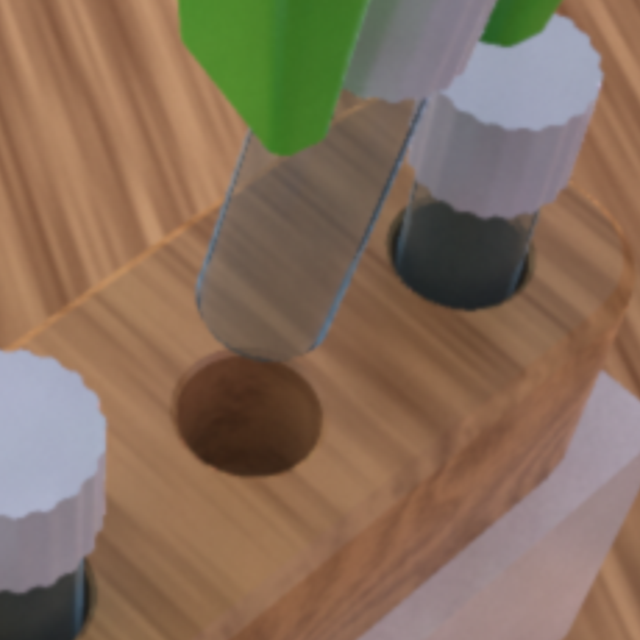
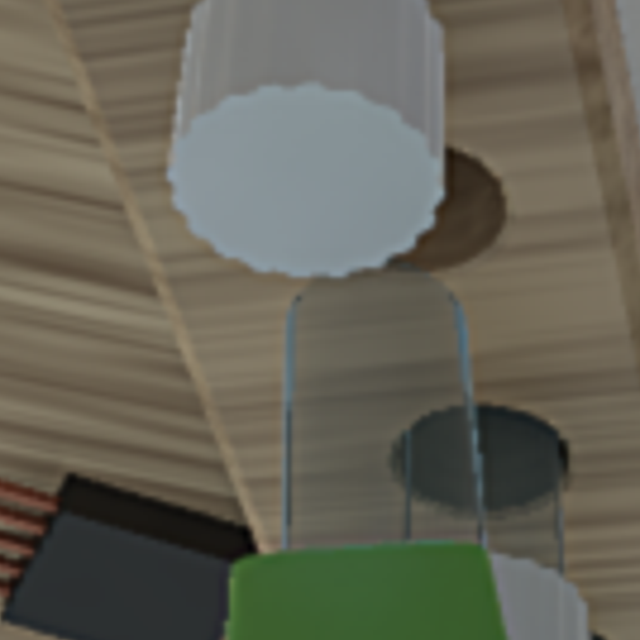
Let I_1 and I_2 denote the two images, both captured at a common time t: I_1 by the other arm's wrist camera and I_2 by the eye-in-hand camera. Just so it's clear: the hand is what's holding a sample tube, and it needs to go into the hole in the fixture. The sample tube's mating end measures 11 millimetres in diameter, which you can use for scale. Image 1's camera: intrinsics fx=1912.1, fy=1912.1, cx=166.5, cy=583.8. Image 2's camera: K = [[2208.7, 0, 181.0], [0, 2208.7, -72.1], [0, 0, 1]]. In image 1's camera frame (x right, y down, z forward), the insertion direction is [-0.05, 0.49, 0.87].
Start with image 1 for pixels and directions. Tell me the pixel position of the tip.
[261, 311]
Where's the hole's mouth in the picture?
[250, 411]
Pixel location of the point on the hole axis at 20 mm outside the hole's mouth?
[273, 258]
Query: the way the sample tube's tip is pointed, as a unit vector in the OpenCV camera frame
[-0.20, 0.51, 0.84]
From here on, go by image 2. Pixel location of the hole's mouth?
[411, 214]
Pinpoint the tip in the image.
[375, 321]
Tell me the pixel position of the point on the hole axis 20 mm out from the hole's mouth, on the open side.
[407, 465]
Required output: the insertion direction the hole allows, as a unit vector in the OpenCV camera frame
[0.09, -0.63, 0.77]
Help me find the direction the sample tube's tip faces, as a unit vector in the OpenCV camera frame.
[0.05, -0.51, 0.86]
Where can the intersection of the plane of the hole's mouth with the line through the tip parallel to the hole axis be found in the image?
[379, 199]
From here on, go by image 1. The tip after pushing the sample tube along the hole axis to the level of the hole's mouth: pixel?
[249, 387]
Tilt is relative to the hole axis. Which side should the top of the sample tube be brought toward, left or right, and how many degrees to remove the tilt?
Left, 8°
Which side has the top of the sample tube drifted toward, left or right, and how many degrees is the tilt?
Right, 8°
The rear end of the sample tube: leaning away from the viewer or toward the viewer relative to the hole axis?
Away
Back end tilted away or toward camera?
away
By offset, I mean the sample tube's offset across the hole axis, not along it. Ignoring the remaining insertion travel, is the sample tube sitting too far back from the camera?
Yes.
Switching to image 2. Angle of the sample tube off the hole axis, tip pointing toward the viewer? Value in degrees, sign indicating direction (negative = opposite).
-8
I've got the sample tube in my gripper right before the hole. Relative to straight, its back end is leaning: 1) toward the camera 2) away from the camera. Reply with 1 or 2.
1
